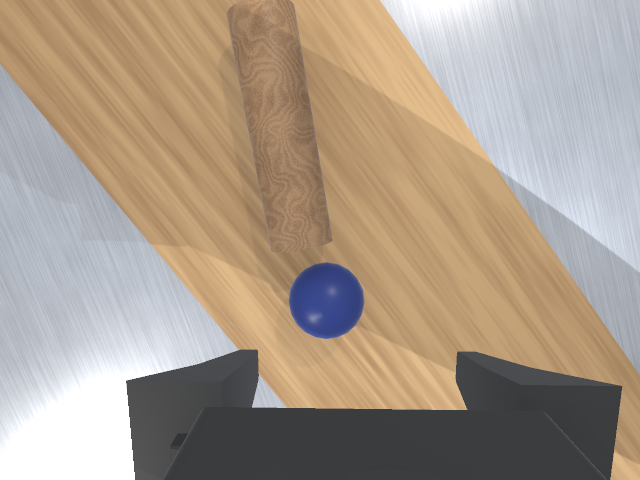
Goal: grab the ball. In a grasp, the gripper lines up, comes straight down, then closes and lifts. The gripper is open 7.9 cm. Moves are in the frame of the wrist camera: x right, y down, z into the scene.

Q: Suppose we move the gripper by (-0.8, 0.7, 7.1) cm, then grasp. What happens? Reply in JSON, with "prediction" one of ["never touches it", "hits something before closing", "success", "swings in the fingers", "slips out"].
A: {"prediction": "slips out"}

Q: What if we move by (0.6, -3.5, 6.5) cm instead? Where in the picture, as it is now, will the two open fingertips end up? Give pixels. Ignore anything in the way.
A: (287, 266) and (426, 267)

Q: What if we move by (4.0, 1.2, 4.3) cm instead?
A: (349, 360) and (505, 362)

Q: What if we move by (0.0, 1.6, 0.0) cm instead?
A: (258, 402) and (456, 405)

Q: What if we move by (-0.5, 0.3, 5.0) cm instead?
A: (264, 339) and (413, 340)
